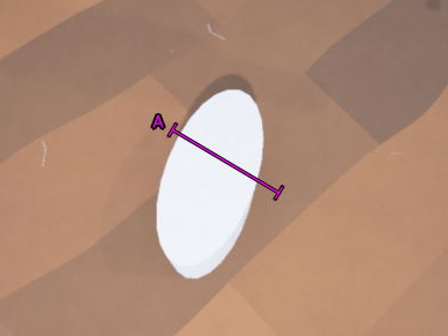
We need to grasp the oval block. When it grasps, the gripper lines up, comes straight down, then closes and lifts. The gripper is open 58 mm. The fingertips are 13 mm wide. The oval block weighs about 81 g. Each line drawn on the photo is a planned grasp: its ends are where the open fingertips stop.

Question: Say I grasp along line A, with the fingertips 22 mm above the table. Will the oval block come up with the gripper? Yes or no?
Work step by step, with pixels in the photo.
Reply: Open fingertips: (172, 129) and (278, 192)
Way in: clear.
The fingers overlap it by 16 mm from their tips.
Width at the pads: 38 mm
Once gripped, the pads press on it about 10° from head-on.
Weight: about 81 g
Center of mass: (212, 186), 13 mm horizontally from the middle of where it's gripped
The pads can hold that.
Answer: Yes
